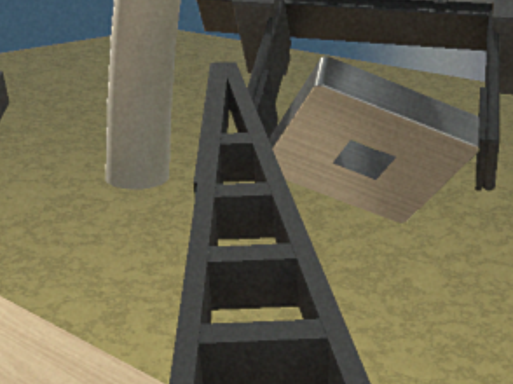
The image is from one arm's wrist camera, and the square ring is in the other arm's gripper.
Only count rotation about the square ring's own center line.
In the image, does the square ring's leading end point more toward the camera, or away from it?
Toward

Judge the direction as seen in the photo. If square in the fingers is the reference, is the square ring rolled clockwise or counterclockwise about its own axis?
Clockwise

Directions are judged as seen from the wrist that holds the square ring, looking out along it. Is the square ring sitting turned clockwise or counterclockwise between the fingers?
Counterclockwise
